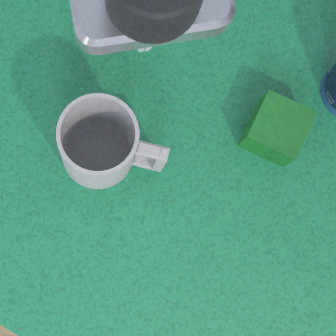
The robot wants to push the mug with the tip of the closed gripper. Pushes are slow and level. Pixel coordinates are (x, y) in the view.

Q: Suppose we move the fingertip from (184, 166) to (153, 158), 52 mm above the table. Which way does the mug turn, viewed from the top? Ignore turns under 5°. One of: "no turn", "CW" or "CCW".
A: no turn
